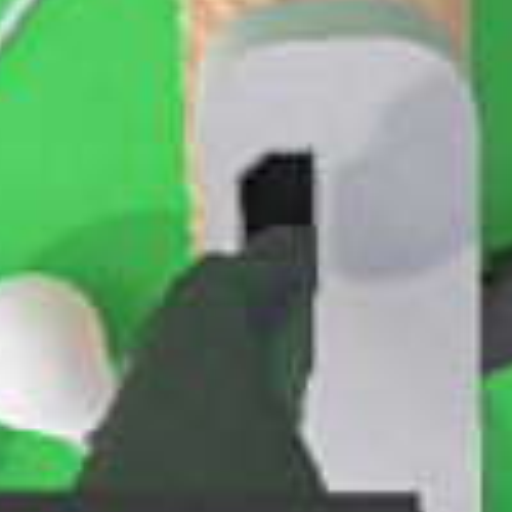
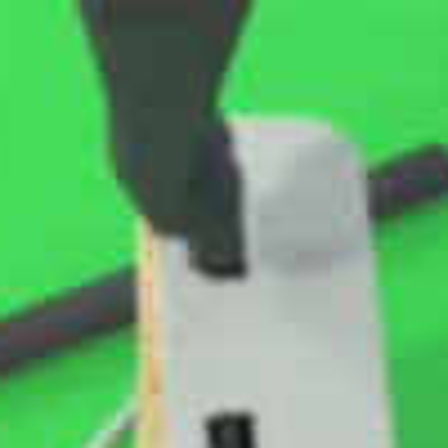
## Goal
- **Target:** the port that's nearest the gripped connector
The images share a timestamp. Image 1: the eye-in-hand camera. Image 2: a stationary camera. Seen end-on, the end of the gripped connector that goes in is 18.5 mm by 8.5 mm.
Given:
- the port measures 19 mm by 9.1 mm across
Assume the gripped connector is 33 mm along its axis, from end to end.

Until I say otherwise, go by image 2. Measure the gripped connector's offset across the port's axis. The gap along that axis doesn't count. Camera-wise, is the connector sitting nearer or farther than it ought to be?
nearer
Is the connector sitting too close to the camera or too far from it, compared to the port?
Too close
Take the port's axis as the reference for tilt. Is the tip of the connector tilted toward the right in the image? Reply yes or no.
yes
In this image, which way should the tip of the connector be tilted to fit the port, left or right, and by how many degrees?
Left, 22 degrees
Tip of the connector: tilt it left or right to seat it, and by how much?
Left by 22°
